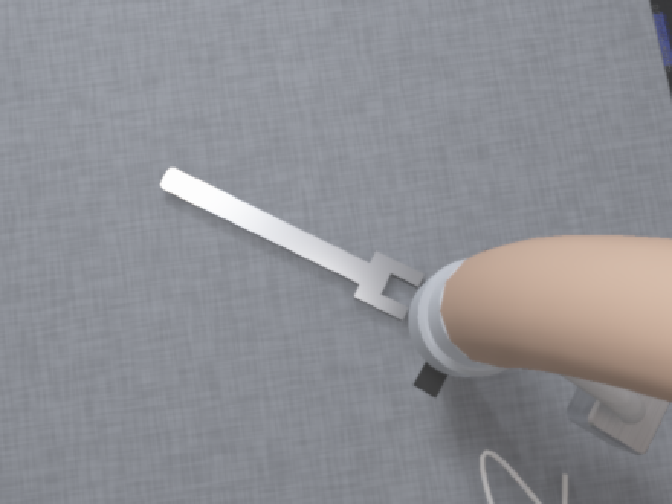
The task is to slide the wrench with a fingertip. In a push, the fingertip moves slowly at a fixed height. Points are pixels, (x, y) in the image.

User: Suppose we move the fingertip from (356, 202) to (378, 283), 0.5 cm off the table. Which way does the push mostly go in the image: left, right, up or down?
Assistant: down

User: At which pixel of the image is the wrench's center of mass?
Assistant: (299, 242)

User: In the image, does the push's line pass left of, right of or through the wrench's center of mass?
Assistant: Right of it

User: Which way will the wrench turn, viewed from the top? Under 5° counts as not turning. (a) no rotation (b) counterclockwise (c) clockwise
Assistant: c
